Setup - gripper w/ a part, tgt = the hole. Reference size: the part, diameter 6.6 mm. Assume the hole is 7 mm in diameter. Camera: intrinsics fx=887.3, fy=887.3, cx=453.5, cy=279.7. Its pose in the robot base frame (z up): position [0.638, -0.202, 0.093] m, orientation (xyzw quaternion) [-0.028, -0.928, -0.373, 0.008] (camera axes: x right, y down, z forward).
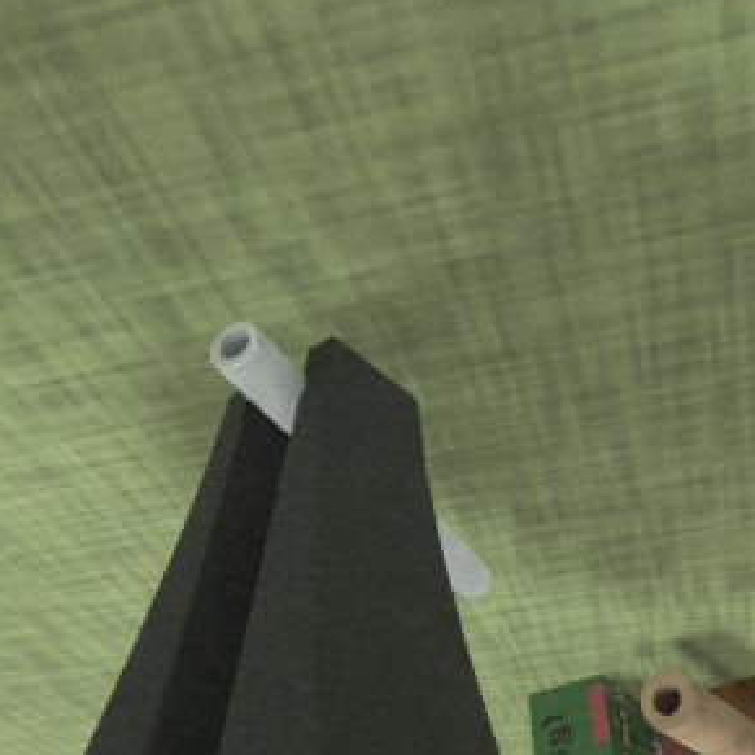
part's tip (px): [474, 580]
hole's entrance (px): [666, 699]
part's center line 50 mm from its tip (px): [347, 455]
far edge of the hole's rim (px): [654, 692]
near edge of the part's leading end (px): [488, 589]
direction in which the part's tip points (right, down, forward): [0.37, 0.59, 0.72]
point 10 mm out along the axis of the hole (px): [645, 686]
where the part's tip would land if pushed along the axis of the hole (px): [667, 699]
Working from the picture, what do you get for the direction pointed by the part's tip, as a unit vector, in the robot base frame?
[-0.33, 0.94, -0.10]
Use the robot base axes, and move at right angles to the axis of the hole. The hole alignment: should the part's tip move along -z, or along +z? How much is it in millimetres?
-z, 0.1 mm
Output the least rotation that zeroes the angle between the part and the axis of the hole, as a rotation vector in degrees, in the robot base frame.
[5, 3, 16]
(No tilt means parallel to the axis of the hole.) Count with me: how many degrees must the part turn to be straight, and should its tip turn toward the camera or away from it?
16 degrees, toward the camera.
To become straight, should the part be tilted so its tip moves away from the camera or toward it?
It should be tilted so its tip moves toward the camera.
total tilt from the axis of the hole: 17°
